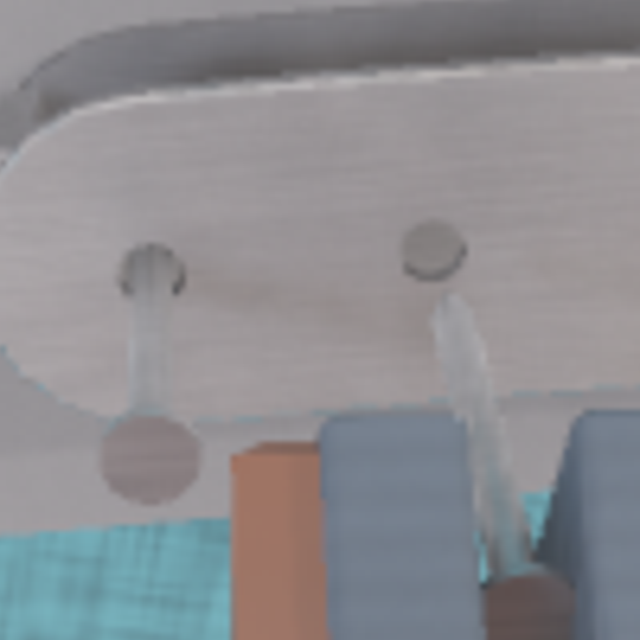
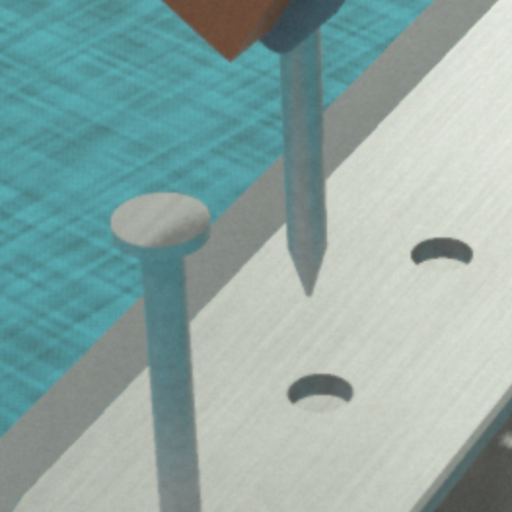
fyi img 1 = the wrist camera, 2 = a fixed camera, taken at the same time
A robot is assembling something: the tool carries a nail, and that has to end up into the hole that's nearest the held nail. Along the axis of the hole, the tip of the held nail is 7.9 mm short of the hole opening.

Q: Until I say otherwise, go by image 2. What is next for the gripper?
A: It's lined up and straight, so push it straight in.
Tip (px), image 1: (446, 292)
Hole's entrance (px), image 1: (432, 252)
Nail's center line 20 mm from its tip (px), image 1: (483, 443)
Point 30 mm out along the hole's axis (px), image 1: (487, 472)
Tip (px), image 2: (309, 295)
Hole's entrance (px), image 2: (320, 392)
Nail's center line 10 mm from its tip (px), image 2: (304, 169)
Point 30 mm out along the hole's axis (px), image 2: (308, 9)
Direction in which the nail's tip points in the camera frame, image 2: [0.07, 0.78, 0.62]
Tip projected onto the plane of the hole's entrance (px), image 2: (312, 389)
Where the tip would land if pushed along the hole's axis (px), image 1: (433, 242)
